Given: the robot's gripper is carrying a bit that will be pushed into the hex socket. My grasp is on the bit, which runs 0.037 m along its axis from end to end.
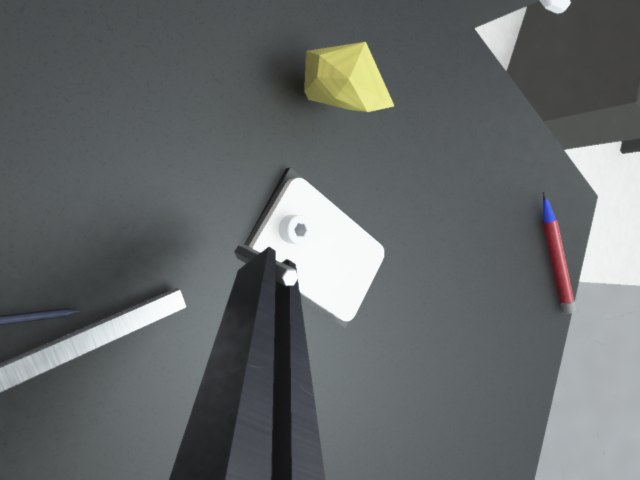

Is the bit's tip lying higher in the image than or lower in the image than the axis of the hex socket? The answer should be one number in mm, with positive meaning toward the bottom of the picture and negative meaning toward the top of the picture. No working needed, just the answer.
11.6
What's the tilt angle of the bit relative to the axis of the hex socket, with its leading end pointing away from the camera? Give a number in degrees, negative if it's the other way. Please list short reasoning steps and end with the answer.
Leading end at (241, 251)
30 mm back along its center line: (279, 272)
If it were straight, that would be at (282, 259)
The difference has a component of 0.1 px nearer to the camera
At about 2.74 px/mm, that's 0.1 / 2.74 = 0.0 mm
Its tail end leans asin(0.0 / 30) = 0° that way
Answer: 0
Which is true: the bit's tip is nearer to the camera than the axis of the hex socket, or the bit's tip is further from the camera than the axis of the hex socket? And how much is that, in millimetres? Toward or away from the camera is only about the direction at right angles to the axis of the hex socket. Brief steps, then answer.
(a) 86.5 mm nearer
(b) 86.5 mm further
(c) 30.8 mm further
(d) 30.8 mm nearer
Leading end at (241, 251), hex socket at (300, 230)
Gap along the axis ≈ 9.7 mm
Pushed straight in, it lands at (230, 249)
Its miss has a component of 67.2 px nearer to the camera
Scale that way ≈ 2.18 px/mm
Offset = 67.2 / 2.18 = 30.8 mm
Answer: d
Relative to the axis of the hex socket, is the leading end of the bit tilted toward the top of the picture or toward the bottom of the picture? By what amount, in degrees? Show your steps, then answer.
Leading end at (241, 251)
30 mm back along its center line: (279, 272)
If it were straight, that would be at (282, 259)
The difference has a component of 12.6 px toward the bottom of the picture
At about 3.18 px/mm, that's 12.6 / 3.18 = 4.0 mm
Its tail end leans asin(4.0 / 30) = 8° that way, so its leading end points toward the top of the picture
Answer: 8° up
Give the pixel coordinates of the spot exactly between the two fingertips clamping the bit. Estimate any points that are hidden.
(267, 263)
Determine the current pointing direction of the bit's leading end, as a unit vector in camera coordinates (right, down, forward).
[-0.55, -0.20, 0.81]
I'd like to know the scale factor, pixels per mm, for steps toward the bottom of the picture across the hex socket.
2.4
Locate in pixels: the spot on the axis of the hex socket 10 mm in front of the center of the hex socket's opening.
(314, 231)
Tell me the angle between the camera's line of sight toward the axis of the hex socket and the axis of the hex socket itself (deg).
33
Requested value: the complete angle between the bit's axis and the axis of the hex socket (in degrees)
8
